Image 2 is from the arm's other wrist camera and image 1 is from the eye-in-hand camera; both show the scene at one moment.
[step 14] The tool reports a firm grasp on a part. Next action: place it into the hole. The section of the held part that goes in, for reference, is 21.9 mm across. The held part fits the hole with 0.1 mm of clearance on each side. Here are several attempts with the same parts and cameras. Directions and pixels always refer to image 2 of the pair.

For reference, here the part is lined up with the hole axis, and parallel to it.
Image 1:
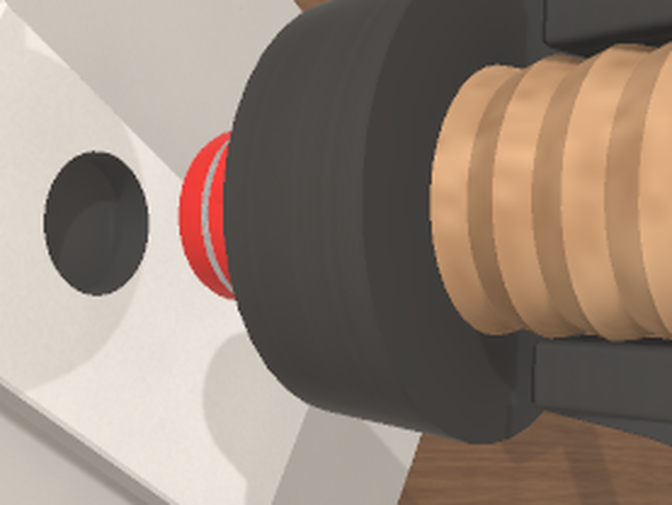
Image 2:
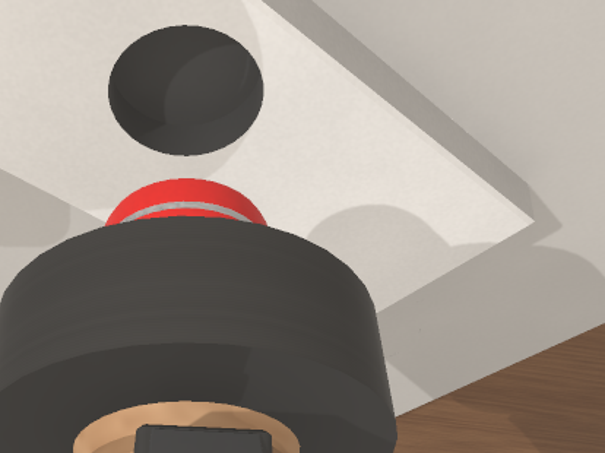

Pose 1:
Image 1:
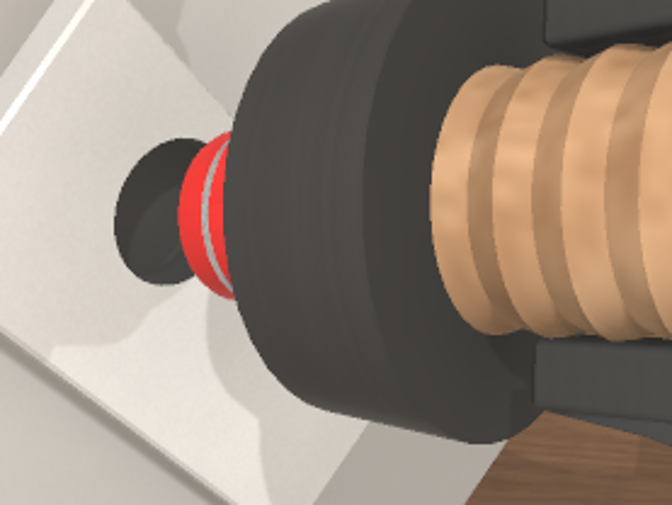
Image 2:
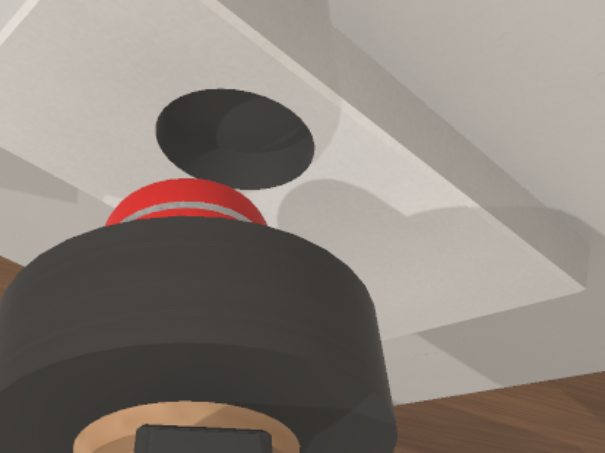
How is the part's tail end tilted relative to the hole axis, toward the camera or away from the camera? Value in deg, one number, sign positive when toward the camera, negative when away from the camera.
12
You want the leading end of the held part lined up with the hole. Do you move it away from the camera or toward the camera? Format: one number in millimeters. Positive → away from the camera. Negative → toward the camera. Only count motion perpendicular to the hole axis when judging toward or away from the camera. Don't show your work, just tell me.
2
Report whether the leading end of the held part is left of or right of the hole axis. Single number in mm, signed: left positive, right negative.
4
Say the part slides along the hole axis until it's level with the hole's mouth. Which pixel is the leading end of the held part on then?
(205, 128)

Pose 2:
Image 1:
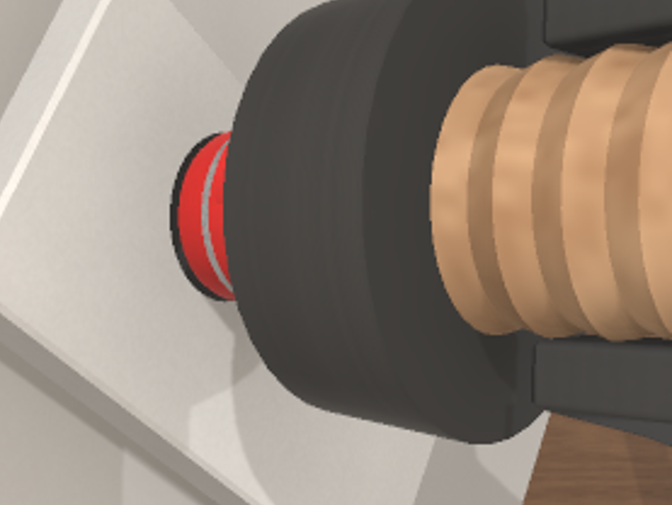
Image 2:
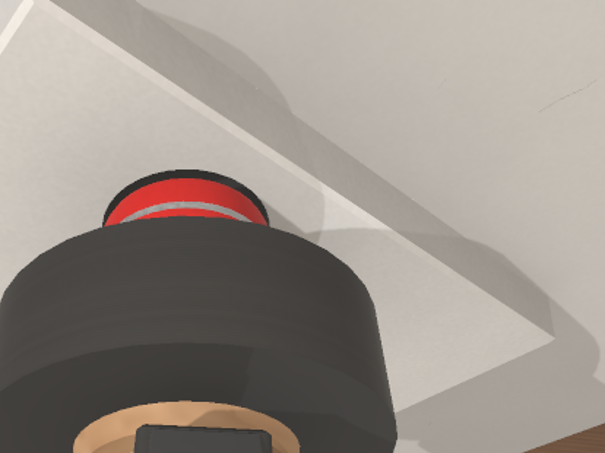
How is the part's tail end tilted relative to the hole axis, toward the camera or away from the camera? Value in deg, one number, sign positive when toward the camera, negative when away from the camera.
0
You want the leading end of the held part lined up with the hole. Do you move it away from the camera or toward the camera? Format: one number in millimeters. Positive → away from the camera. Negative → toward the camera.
0
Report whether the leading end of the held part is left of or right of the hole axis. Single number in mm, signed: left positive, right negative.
0
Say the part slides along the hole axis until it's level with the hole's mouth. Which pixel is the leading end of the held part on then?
(186, 231)

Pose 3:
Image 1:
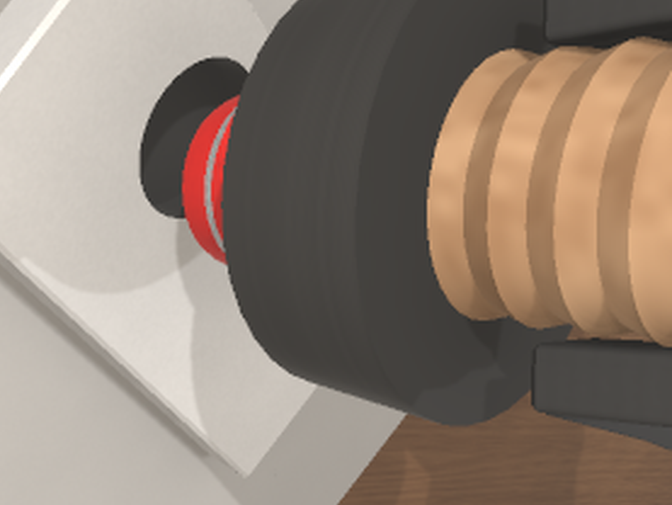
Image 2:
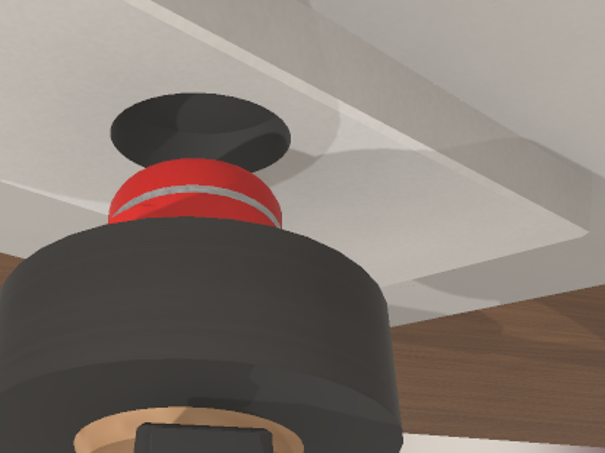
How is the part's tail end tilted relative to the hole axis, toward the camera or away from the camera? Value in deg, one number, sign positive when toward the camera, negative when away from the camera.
14
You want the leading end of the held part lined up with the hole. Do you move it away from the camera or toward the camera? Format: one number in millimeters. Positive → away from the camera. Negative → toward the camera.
-4
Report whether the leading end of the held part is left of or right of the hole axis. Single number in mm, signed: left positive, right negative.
0
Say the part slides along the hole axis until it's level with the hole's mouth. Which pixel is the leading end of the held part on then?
(198, 153)
